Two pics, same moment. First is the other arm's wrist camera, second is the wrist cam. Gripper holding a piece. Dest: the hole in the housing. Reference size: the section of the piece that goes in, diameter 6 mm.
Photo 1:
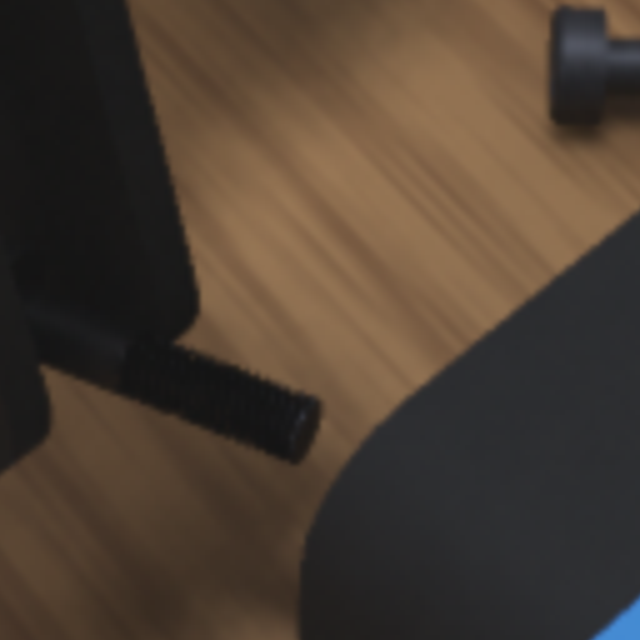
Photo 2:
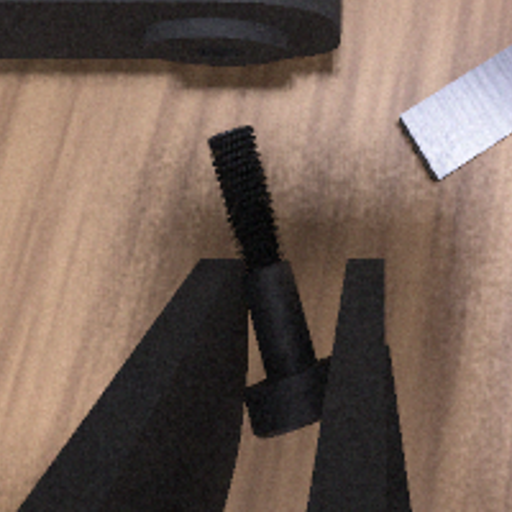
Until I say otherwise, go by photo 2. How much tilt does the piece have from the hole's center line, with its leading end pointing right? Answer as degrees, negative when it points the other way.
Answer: -18

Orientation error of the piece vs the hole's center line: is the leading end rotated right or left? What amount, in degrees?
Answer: Left, 18°

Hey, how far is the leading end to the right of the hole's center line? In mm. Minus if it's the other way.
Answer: 2.2

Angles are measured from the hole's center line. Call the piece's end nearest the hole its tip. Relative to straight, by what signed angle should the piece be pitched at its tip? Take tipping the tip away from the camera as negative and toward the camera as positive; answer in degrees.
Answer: +3°

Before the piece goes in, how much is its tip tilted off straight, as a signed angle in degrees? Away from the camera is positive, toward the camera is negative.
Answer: +3°
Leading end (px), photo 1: x=308, y=432
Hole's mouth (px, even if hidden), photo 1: x=414, y=477
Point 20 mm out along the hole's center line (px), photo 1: x=233, y=335
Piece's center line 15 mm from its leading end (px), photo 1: x=141, y=366
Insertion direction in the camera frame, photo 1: [0.70, 0.56, -0.45]
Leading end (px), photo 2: x=229, y=133
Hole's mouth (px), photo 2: x=216, y=52
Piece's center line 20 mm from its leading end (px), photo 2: x=275, y=306
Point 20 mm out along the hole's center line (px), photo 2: x=204, y=225
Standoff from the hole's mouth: 9.5 mm
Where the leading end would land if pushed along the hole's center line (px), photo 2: x=234, y=54
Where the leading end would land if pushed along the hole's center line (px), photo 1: x=395, y=502

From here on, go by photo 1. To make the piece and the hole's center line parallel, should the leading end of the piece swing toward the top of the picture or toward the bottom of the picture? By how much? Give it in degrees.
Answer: Down, 16°

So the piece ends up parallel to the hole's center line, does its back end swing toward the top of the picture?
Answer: Yes
